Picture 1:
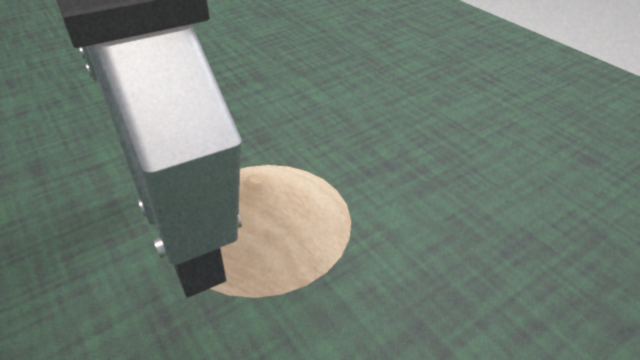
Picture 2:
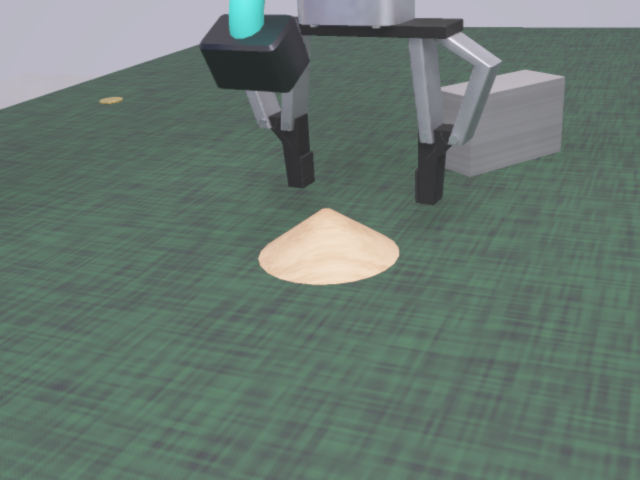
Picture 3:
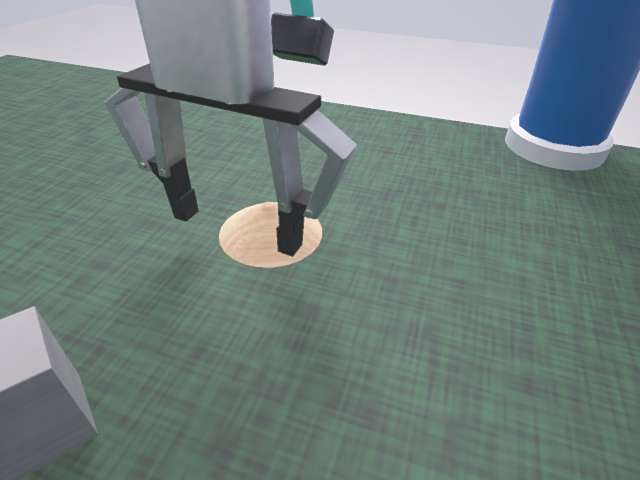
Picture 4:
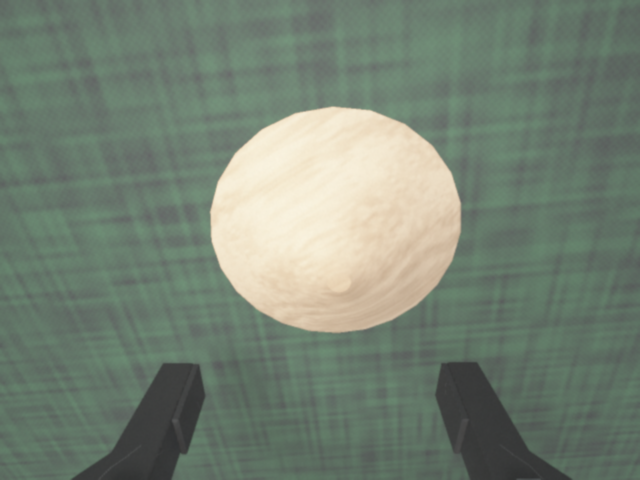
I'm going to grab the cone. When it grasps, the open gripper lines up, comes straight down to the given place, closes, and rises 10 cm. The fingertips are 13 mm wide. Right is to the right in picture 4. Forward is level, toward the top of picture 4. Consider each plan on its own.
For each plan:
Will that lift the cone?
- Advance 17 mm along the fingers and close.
No.
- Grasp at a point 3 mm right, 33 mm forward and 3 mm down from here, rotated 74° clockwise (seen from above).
No.
